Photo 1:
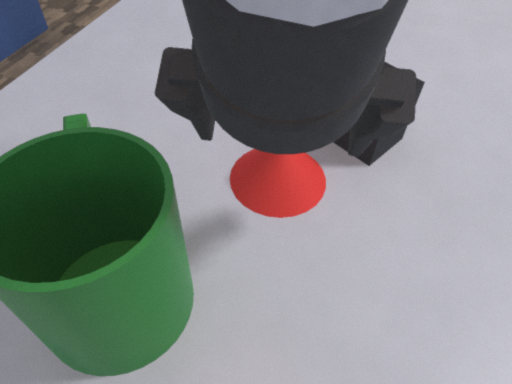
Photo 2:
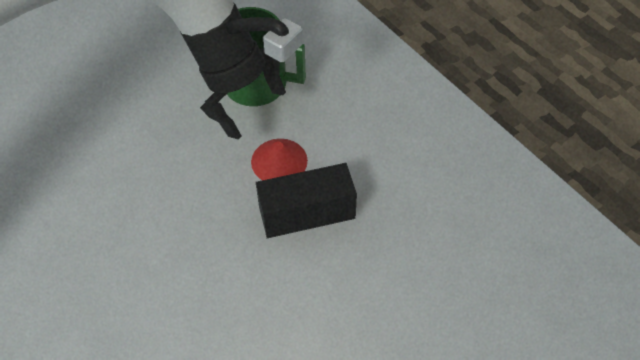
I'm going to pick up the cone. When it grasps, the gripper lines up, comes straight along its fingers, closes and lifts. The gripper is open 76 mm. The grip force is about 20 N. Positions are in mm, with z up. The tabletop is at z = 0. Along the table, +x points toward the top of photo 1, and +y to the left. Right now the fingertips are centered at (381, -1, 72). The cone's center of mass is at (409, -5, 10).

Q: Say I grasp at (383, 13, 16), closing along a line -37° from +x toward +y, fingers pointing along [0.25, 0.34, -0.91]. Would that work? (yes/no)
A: no
